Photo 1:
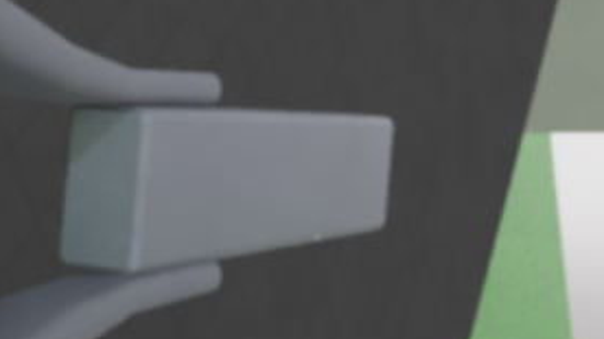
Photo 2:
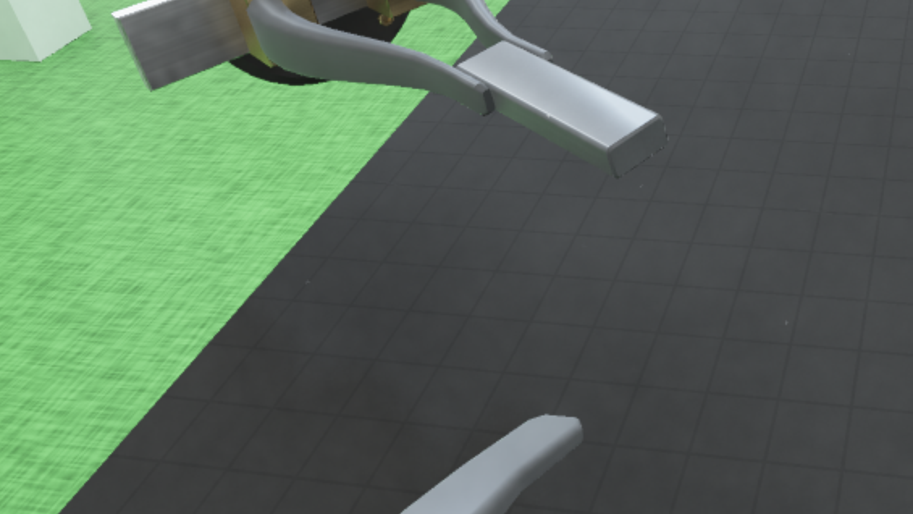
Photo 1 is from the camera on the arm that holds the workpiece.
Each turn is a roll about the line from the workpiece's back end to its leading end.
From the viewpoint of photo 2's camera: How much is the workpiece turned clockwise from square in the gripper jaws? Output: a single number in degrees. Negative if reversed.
-5
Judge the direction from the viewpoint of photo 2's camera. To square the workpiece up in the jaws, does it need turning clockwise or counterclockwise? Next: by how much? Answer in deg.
5 deg clockwise
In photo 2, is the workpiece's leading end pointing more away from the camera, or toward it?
toward
